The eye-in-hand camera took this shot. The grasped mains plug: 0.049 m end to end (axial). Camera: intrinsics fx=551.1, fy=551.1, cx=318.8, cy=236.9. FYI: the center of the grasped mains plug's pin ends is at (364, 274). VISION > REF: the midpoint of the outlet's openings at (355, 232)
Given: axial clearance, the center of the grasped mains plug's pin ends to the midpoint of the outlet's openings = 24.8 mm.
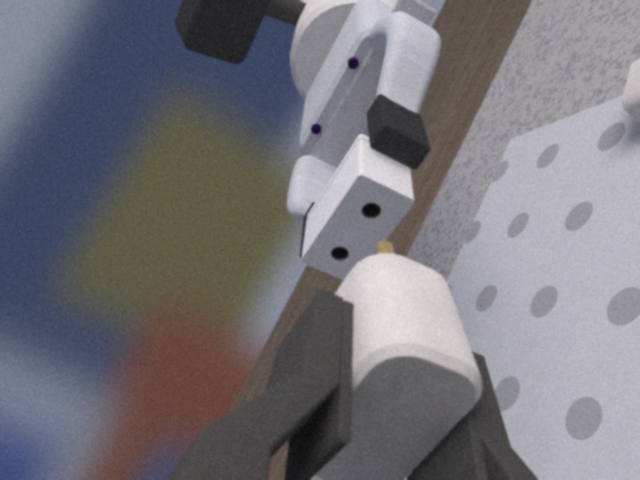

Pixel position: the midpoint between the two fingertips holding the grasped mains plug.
(379, 352)

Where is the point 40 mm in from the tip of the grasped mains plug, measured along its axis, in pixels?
(381, 391)

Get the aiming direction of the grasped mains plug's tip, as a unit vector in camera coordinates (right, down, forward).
[-0.01, -0.52, 0.86]

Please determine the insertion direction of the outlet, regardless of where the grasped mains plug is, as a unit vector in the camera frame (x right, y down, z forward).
[0.06, -0.62, 0.78]

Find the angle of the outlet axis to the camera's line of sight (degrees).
38°

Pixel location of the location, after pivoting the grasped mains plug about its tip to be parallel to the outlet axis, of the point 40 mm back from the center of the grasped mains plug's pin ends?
(364, 408)

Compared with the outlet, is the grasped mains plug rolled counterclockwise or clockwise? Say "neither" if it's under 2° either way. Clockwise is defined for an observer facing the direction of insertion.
neither

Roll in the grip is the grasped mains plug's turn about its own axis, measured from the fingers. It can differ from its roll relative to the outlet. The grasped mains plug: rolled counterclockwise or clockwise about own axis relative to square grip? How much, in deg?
0°

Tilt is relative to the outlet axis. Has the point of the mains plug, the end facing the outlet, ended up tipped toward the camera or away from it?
Away from it

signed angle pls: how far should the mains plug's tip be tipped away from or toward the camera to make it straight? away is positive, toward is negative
-7°

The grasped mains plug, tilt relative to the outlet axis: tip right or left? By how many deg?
Left, 5°

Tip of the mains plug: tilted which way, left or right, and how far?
5° to the left

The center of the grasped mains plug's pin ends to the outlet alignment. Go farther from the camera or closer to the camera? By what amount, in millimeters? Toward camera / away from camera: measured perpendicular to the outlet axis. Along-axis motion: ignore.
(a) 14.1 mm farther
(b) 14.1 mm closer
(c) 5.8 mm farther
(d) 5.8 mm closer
c

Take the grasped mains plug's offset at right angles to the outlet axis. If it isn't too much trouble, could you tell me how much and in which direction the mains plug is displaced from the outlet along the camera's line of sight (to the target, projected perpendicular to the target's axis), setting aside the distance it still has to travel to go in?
5.8 mm toward the camera
